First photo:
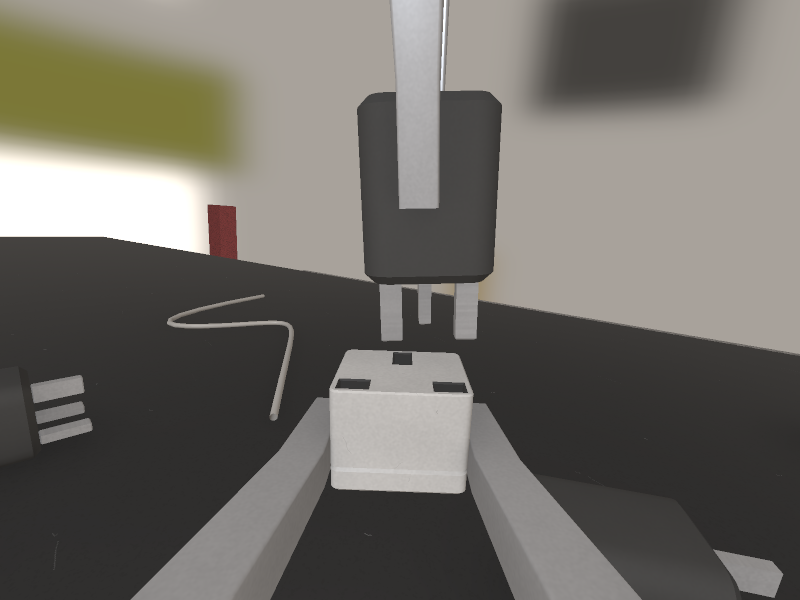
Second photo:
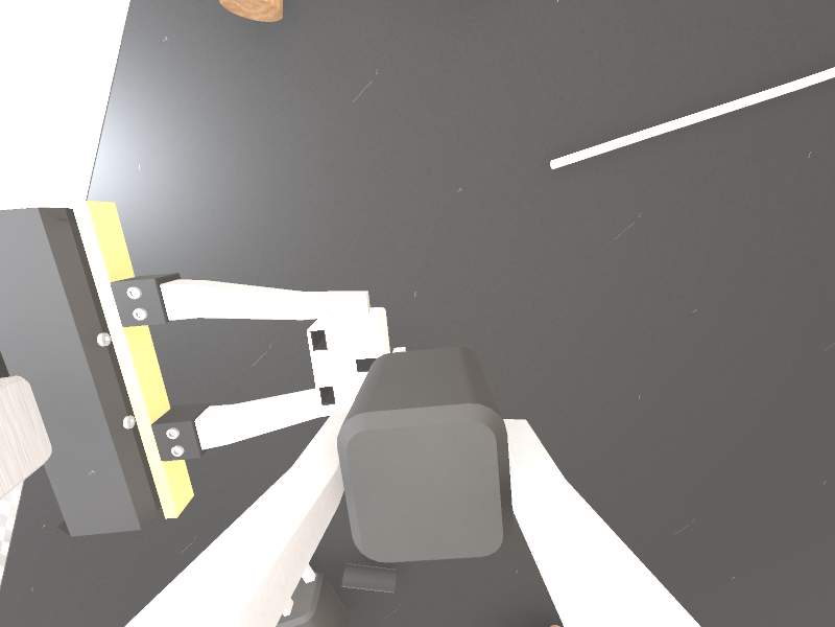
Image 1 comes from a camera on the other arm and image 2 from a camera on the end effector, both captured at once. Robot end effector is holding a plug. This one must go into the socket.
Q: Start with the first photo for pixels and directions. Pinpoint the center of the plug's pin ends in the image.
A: (425, 328)
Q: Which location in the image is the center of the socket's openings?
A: (402, 369)
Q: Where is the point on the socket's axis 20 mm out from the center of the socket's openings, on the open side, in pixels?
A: (404, 291)
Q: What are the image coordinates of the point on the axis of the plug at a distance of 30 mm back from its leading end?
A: (426, 235)
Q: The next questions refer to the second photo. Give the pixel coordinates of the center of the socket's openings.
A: (348, 366)
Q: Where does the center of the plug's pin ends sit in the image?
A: (429, 381)
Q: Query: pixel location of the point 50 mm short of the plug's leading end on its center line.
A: (427, 455)
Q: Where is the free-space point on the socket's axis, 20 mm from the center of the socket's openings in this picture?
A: (338, 389)
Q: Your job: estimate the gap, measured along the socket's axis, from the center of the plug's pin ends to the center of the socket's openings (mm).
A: 2.3 mm
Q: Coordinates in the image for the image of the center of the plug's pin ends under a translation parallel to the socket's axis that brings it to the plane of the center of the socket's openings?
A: (429, 378)
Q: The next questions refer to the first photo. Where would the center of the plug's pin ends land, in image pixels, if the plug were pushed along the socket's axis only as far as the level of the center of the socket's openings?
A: (425, 334)
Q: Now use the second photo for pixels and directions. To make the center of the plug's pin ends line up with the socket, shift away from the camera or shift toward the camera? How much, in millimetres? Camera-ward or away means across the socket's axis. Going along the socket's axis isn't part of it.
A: 0.0 mm
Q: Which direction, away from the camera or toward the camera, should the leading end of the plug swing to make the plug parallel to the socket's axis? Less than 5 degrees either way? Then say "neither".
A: neither
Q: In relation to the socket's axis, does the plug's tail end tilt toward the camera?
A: yes
